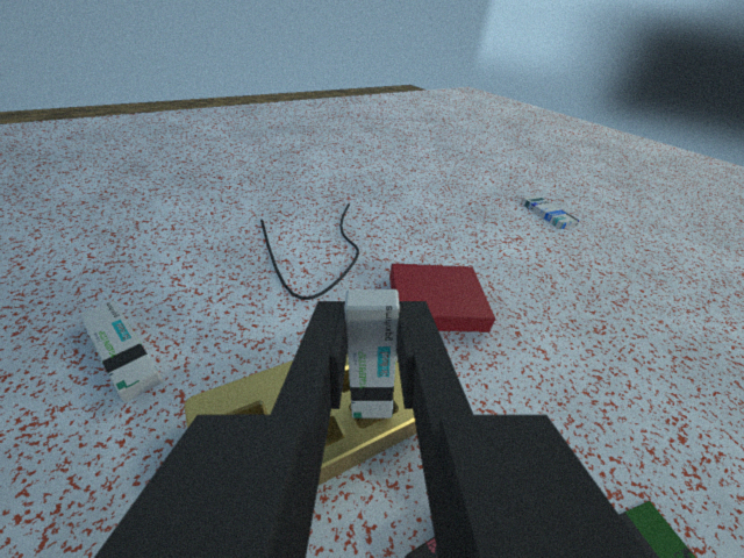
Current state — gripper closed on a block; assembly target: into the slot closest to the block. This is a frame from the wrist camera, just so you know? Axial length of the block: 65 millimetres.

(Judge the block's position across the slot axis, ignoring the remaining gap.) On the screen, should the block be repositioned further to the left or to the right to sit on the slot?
It should be repositioned further to the right.
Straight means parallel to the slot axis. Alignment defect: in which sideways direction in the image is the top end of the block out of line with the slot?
Left
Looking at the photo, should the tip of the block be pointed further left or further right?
It should be pointed further left.
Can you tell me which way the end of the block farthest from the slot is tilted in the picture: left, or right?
Left
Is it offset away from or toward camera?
Toward
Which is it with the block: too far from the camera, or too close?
Too close to the camera, 1.1 mm.
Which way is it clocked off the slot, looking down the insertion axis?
Clockwise
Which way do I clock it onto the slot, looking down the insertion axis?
Counterclockwise
